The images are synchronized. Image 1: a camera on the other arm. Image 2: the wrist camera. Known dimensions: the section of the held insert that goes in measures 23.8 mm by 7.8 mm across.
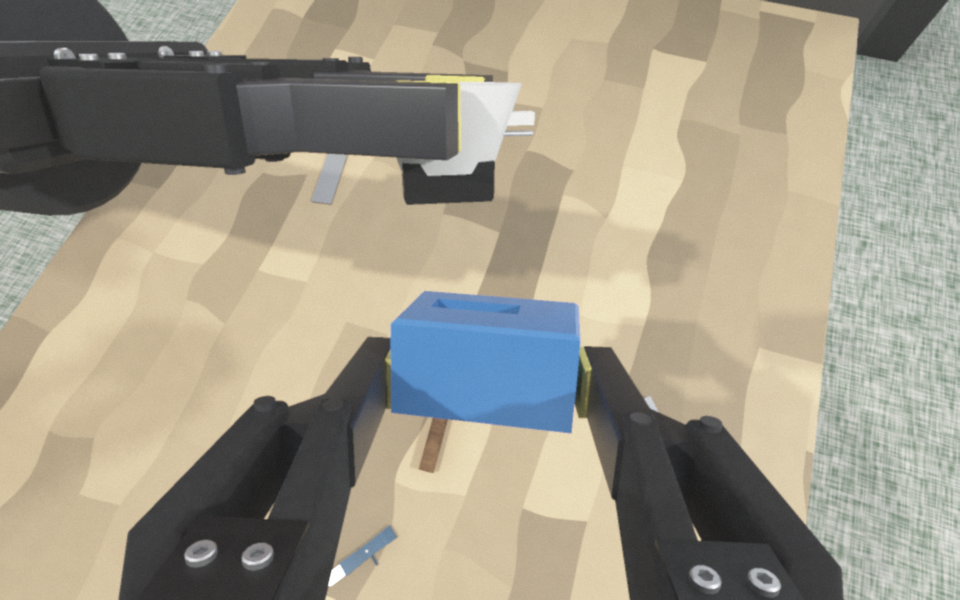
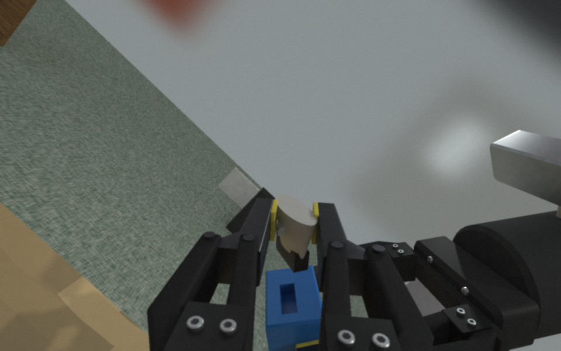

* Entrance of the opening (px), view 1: [476, 306]
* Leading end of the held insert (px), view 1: [448, 199]
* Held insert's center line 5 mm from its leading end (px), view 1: [447, 181]
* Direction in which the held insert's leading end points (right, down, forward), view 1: [-0.01, 0.90, 0.43]
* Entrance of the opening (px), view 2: [287, 297]
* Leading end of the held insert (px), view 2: [291, 259]
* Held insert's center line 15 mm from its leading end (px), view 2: [292, 233]
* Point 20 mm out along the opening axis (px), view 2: [283, 268]
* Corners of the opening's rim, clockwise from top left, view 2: [279, 284], [294, 283], [297, 312], [281, 314]
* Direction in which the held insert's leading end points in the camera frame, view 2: [-0.05, 0.95, 0.31]
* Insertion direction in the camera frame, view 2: [0.12, 0.94, 0.31]
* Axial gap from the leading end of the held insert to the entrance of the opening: 31 mm
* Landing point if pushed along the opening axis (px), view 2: [297, 306]
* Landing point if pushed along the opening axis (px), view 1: [445, 308]
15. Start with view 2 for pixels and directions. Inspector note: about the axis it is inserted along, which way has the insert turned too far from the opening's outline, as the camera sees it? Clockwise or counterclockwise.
counterclockwise
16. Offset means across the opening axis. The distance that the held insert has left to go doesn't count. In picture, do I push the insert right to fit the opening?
No
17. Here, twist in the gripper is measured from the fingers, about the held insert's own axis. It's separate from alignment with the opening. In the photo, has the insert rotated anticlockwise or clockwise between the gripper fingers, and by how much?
It has rotated 26° anticlockwise between the fingers.
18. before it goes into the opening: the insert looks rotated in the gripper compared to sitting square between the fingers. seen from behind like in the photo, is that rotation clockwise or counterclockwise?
counterclockwise
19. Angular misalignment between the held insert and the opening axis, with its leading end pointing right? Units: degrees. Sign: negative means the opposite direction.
-10
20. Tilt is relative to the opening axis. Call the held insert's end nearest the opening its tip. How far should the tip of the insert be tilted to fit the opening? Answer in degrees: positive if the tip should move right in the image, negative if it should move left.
+10°
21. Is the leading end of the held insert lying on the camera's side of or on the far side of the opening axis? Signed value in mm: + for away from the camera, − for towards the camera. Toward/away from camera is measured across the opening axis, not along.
-8
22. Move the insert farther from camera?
Yes
